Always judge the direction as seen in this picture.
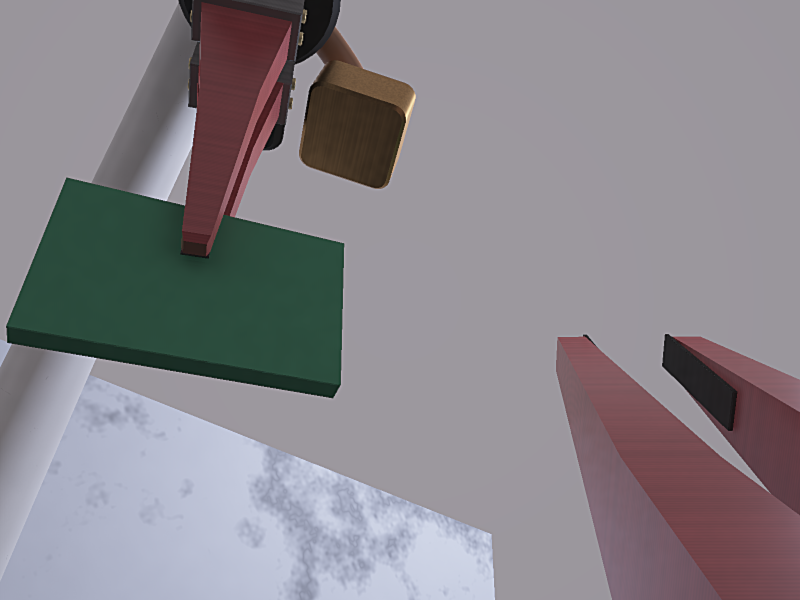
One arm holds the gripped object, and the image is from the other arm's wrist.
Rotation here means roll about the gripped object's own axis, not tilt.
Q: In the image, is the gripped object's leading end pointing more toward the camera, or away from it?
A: Toward
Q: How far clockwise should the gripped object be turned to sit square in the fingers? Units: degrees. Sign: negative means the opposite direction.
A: -7
